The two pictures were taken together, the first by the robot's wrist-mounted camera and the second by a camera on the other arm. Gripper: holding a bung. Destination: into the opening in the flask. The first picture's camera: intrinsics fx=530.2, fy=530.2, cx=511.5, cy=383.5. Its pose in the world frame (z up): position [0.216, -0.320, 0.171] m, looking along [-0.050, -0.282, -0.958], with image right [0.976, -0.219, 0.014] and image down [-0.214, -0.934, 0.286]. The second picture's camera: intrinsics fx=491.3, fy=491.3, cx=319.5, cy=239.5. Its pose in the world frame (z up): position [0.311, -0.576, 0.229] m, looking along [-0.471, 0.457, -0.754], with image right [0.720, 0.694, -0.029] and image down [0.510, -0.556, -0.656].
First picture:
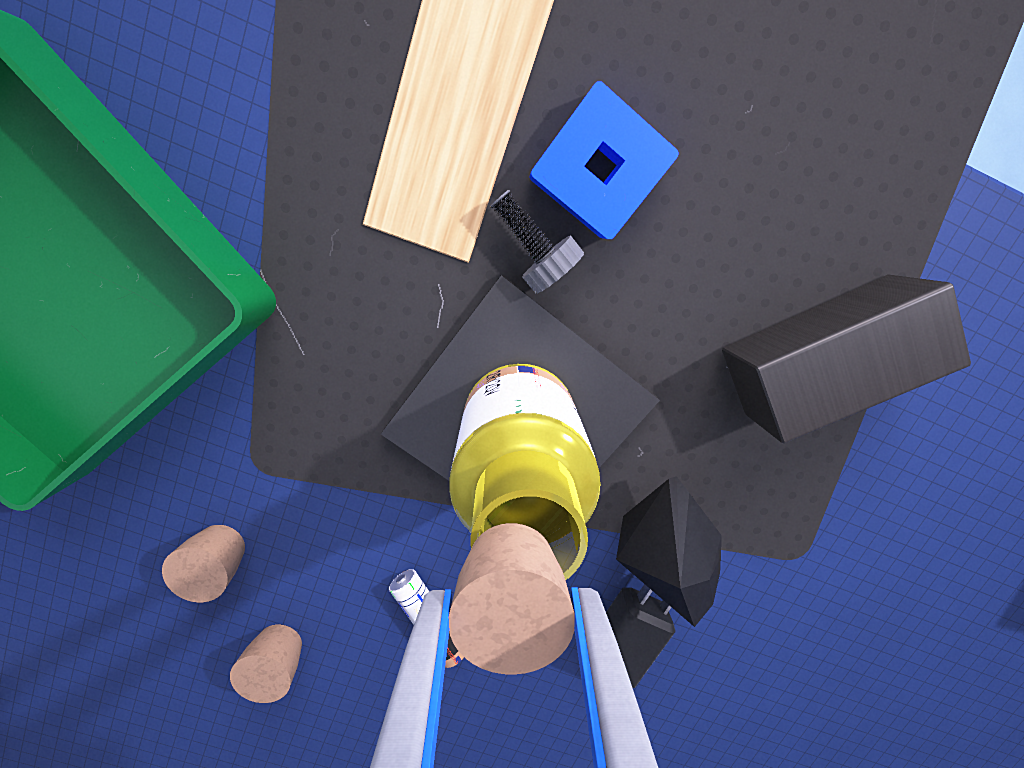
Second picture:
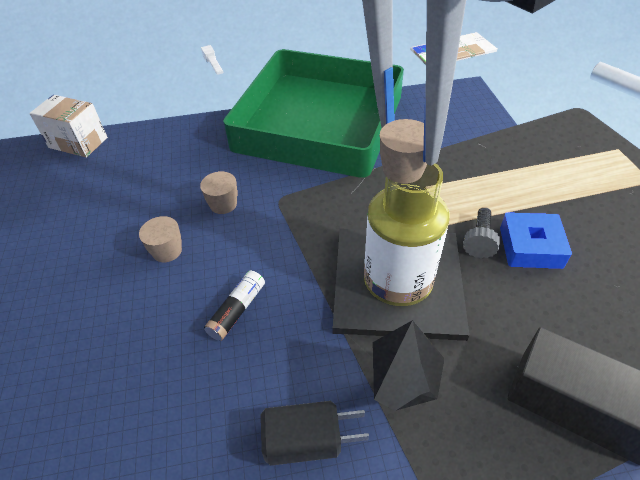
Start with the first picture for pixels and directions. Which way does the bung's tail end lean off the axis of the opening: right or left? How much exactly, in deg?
0°

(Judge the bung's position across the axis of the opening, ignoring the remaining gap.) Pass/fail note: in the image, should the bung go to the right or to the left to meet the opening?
To the right

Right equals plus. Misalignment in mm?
-4.9 mm

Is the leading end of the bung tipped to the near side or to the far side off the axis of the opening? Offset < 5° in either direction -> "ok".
ok

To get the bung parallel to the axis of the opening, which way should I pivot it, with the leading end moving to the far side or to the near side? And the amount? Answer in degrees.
0°

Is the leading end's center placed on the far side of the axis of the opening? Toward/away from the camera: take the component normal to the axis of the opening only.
yes

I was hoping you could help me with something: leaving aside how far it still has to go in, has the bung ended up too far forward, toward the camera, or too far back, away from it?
back
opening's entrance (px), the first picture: [529, 542]
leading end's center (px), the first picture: [510, 559]
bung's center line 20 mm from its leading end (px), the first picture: [511, 614]
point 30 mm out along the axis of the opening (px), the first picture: [535, 625]
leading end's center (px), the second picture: [403, 170]
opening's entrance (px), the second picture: [414, 173]
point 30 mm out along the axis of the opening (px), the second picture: [421, 127]
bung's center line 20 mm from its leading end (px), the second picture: [406, 140]
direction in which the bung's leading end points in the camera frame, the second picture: [0.04, 0.66, 0.75]
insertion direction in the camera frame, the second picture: [0.03, 0.66, 0.75]
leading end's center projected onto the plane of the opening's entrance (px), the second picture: [402, 171]
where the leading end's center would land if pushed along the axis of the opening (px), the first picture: [510, 556]
